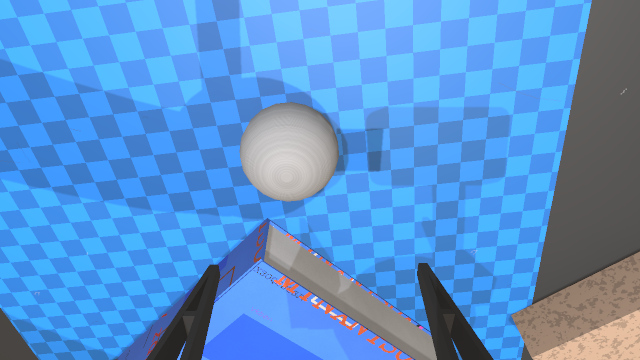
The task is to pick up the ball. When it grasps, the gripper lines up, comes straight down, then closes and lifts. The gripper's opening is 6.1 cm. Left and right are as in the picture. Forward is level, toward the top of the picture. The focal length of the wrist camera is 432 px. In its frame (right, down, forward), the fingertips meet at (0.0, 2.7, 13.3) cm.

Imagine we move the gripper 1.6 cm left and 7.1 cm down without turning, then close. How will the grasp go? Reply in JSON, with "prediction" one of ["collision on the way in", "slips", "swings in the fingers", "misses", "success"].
{"prediction": "success"}
